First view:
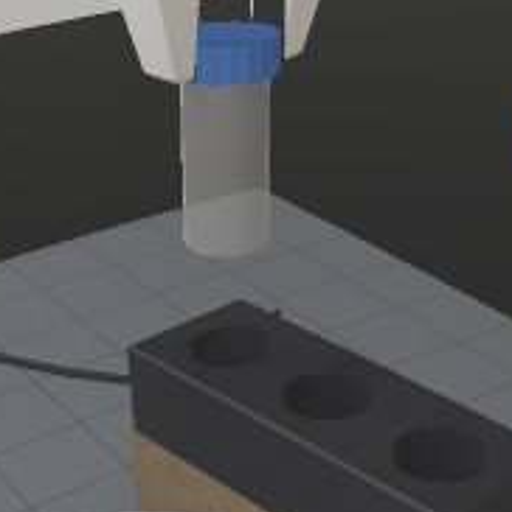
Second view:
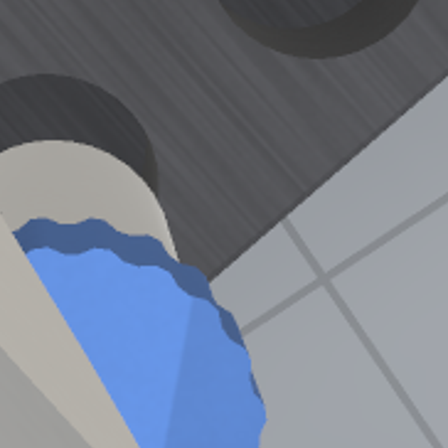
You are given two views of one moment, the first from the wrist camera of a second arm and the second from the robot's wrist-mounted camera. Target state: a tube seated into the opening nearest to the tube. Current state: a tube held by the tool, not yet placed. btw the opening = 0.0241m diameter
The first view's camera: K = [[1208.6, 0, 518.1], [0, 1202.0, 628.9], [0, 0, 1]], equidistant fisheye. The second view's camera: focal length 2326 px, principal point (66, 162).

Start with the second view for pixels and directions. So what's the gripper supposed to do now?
It's lined up and straight, so slide it straight in.
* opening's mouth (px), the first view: (230, 346)
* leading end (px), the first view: (226, 242)
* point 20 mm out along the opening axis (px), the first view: (228, 280)
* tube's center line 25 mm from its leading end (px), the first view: (225, 154)
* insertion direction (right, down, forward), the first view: [-0.10, 0.75, 0.66]
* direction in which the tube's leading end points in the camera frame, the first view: [-0.10, 0.74, 0.66]
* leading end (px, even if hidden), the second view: (52, 254)
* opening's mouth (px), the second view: (45, 186)
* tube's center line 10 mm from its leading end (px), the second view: (54, 280)
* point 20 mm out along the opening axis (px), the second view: (48, 225)
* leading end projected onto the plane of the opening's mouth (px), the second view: (48, 189)
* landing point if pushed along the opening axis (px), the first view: (229, 346)
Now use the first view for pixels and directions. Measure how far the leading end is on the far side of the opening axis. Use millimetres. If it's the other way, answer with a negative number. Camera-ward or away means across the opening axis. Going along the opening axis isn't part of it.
-0.3
